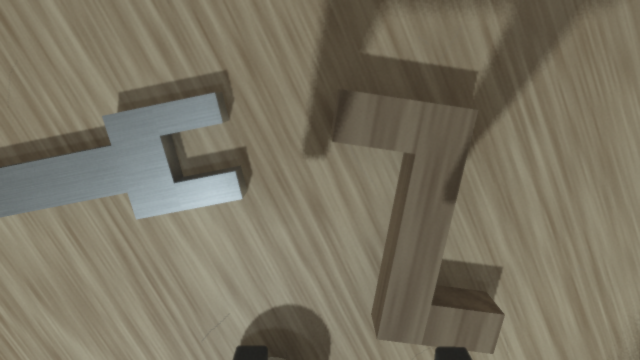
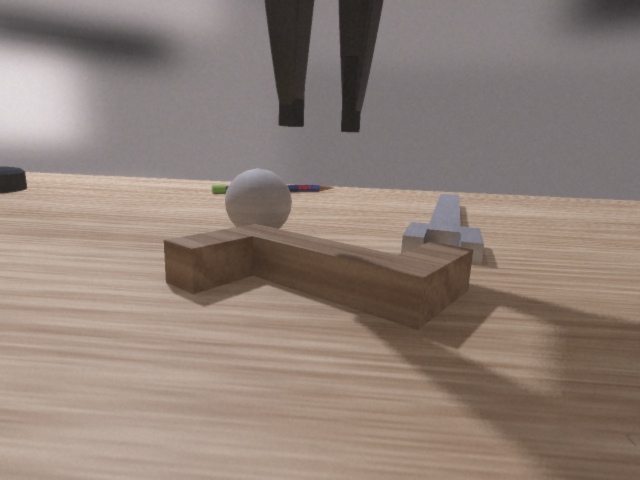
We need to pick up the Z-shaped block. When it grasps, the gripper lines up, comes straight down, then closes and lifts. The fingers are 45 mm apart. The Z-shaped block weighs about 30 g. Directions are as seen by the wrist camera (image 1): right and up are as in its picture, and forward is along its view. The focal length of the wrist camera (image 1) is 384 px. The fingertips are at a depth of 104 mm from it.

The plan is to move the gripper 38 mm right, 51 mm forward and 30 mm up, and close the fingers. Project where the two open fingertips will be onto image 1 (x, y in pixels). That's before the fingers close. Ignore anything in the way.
(378, 223) and (489, 225)

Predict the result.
It's held firmly, and lifts cleanly.

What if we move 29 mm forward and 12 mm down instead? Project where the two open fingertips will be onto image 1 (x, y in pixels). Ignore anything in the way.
(279, 352) and (408, 353)

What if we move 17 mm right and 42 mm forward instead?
(327, 305) and (445, 306)

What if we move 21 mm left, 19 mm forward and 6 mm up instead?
(210, 309) and (349, 311)

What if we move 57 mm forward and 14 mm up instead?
(286, 259) and (393, 260)

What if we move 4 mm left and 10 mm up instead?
(254, 320) and (420, 321)
